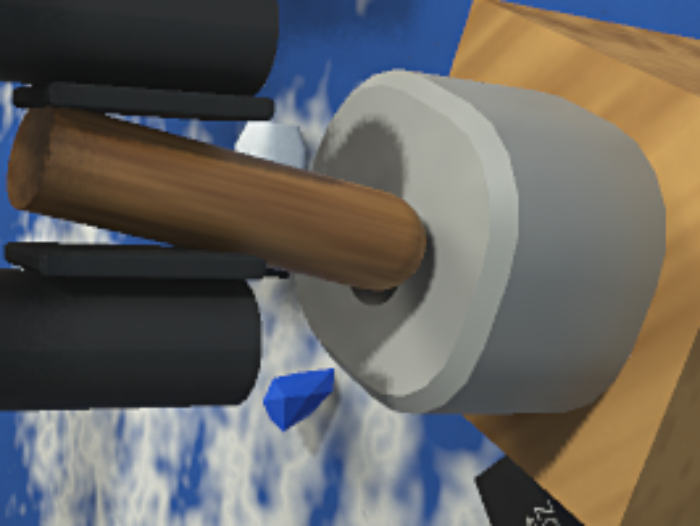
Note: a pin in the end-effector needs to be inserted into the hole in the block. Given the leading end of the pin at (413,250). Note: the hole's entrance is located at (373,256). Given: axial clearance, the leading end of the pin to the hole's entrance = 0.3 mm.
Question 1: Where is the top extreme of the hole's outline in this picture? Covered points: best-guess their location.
(376,206)
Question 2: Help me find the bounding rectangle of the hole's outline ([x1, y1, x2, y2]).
[344, 206, 405, 306]
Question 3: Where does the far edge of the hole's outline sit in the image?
(344,254)
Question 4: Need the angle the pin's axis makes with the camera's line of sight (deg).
53
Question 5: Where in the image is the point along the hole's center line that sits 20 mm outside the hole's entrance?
(145,241)
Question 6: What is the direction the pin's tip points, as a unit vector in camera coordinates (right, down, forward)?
[0.85, 0.23, 0.46]
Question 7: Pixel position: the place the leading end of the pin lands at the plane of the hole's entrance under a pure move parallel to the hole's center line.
(416,250)
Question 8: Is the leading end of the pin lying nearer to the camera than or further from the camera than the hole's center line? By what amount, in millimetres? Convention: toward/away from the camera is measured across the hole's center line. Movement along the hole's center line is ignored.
5.2 mm nearer
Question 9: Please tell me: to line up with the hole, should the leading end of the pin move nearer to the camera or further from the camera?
further
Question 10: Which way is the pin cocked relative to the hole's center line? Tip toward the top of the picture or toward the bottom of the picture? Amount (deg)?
8 deg down
